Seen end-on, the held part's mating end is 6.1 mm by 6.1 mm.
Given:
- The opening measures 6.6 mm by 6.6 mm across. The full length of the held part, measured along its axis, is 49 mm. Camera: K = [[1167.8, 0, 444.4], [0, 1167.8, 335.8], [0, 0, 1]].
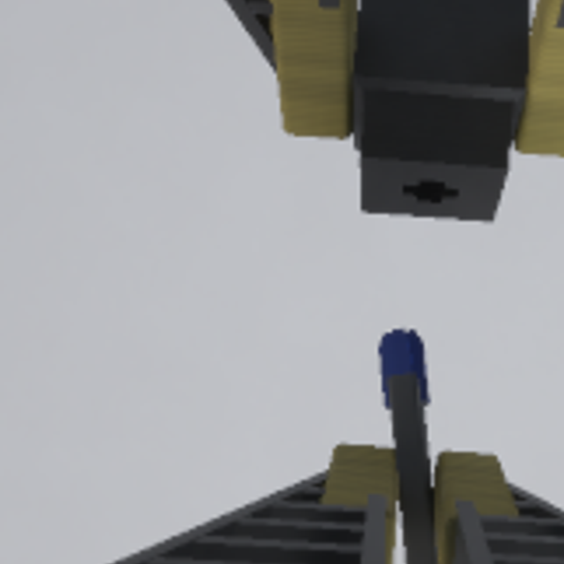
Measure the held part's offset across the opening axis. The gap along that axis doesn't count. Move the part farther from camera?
No
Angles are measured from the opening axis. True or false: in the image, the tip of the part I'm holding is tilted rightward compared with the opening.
False
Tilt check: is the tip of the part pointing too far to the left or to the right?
left
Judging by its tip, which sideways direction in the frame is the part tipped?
Left
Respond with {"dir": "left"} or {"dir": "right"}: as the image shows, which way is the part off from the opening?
{"dir": "left"}
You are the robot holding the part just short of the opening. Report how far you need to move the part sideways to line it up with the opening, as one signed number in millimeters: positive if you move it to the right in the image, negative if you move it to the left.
+3 mm
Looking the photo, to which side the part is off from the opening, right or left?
Left
